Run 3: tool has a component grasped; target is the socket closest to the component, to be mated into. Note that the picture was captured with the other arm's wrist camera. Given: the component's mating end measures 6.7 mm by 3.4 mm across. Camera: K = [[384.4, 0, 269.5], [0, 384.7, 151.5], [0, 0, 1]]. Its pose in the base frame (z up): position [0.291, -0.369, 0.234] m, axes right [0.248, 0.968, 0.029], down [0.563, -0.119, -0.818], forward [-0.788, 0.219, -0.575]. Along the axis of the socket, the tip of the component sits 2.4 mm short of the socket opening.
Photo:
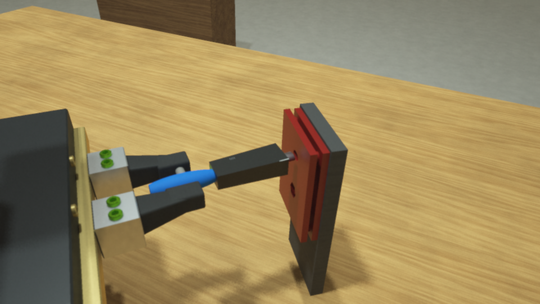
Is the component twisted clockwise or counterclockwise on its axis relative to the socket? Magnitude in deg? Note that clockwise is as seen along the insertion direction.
Unclear from this view: probably between 28 degrees clockwise and 9 degrees counterclockwise. A closer look or another angle would help.

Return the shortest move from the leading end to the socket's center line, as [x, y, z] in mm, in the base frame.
[-1.6, 0.0, -1.2]

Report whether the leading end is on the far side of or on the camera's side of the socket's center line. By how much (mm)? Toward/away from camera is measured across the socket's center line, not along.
camera's side, 2.0 mm

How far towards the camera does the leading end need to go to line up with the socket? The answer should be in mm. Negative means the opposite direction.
-2.0

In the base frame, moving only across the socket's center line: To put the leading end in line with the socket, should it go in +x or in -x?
-x

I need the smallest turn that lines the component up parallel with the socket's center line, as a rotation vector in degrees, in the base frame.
[0, 0, -11]

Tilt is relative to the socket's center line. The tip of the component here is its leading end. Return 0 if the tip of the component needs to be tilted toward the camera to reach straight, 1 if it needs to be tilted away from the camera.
0

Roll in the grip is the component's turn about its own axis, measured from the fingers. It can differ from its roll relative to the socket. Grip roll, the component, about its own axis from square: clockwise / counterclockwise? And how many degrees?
Hard to tell from this view: probably between 8 degrees clockwise and 29 degrees counterclockwise. A closer look or another angle would help.

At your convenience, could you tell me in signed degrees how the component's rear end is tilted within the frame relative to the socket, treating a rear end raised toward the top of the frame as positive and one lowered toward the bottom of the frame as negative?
-6°
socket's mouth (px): (295, 155)
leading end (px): (292, 155)
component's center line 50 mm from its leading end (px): (199, 179)
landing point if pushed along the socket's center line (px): (296, 155)
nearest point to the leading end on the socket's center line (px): (291, 156)
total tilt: 11 degrees
